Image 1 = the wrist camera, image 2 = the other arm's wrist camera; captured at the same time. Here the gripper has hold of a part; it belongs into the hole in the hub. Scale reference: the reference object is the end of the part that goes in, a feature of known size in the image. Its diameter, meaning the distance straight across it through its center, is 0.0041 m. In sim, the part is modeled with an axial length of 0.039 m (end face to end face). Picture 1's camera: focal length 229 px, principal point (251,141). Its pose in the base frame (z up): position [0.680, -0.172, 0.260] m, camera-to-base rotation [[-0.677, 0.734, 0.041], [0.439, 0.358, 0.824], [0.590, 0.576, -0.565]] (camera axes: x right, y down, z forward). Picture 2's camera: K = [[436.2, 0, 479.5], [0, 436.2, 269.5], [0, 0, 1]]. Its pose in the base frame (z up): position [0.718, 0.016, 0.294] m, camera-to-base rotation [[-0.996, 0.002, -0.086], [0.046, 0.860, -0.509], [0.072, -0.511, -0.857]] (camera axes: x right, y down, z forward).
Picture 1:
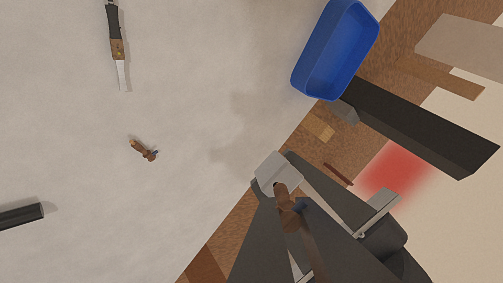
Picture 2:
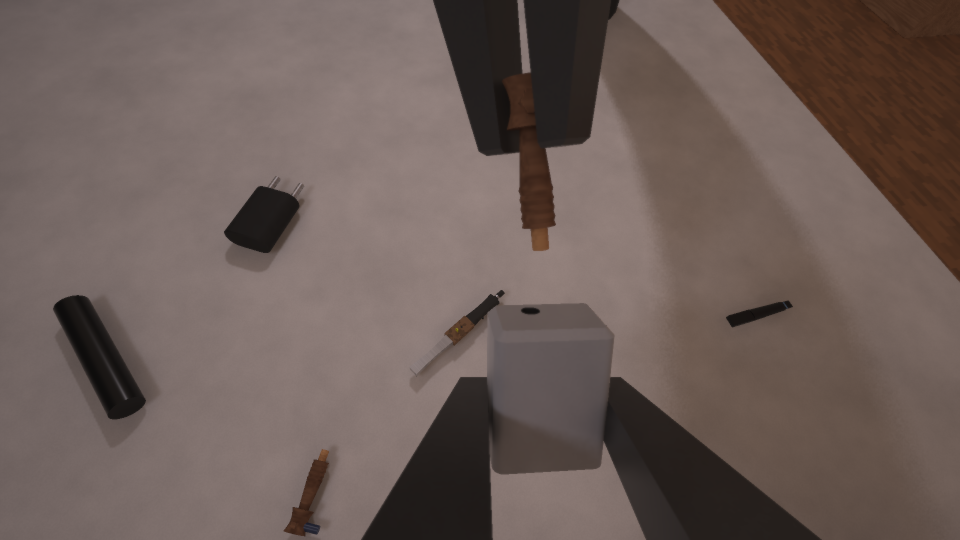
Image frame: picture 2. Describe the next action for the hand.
Tilt the part's back end 7 deg right and 3 deg to the near side, pivoting on its tip. Move the part 1.9 mm left and 5.7 mm to the near side. Then push it straight in.
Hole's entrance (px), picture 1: (276,185)
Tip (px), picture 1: (279,185)
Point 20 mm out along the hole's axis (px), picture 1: (284,198)
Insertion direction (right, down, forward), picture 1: [-0.13, -0.20, 0.97]
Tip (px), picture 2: (540,249)
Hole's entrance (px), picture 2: (530,310)
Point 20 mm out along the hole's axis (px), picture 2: (533,229)
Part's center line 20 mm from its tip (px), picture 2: (533,165)
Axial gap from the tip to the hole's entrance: 13.9 mm
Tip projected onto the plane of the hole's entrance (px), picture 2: (538,302)
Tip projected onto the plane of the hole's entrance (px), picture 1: (274,177)
